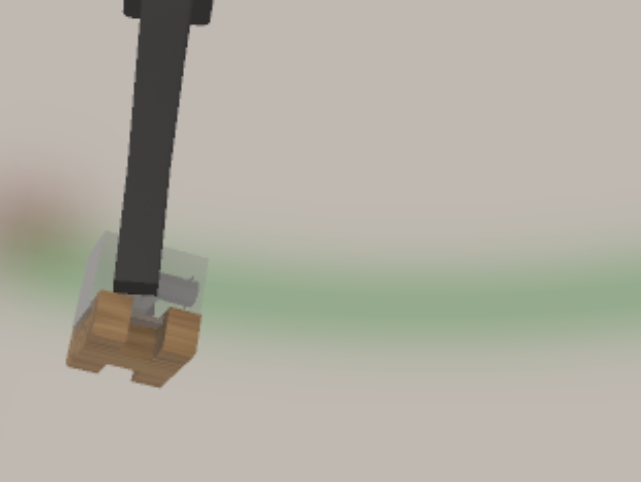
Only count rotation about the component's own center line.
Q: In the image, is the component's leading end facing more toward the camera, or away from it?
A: Toward
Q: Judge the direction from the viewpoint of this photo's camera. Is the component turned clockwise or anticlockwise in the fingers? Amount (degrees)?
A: Clockwise, 14.5 deg
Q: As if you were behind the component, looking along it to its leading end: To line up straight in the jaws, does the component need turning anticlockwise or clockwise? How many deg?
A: Clockwise, 14.5 deg
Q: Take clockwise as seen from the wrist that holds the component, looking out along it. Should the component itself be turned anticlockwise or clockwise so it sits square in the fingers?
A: Clockwise
